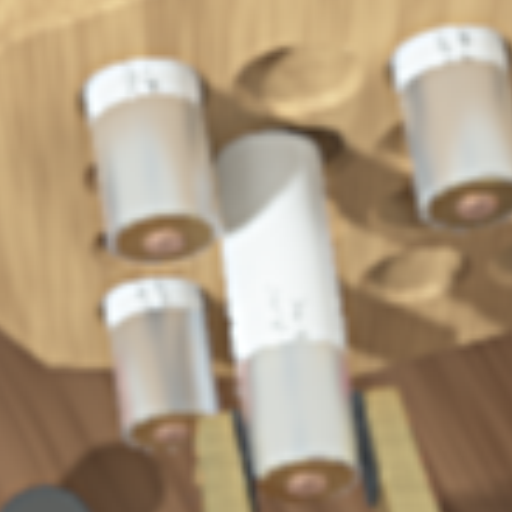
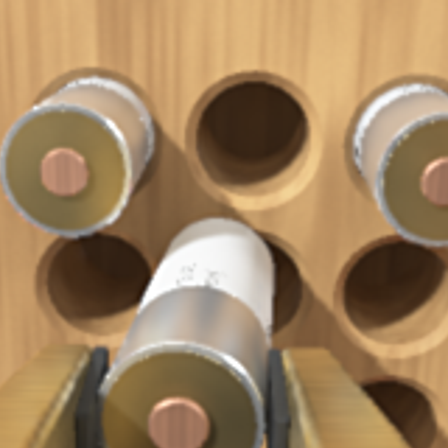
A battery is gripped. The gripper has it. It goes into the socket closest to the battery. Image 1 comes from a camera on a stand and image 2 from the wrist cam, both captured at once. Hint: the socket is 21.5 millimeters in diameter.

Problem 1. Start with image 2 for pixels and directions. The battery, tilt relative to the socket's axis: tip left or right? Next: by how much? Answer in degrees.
right, 2.1°
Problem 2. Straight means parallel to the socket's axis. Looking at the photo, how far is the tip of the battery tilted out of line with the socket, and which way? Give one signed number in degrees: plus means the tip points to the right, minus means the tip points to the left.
2.1°
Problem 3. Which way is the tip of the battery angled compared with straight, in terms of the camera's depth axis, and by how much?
Away from the camera, 2.3°
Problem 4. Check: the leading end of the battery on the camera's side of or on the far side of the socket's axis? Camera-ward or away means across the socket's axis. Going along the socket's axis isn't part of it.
camera's side
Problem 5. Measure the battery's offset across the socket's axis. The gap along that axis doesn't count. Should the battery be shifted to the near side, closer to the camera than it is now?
No
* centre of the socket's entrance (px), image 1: (293, 158)
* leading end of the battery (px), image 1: (266, 160)
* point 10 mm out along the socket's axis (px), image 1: (300, 202)
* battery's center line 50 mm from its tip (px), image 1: (295, 386)
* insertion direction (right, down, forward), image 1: [-0.16, -0.94, 0.31]
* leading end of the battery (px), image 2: (218, 272)
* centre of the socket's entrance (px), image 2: (248, 293)
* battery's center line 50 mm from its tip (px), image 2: (194, 365)
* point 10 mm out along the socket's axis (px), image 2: (247, 310)
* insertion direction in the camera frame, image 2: [0.05, -0.37, 0.93]
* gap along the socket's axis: 2.6 mm
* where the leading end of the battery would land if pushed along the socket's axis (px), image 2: (218, 268)
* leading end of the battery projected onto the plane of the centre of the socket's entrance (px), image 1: (264, 149)
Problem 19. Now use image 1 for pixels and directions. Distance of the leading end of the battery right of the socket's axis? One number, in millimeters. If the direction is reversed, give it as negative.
-5.3
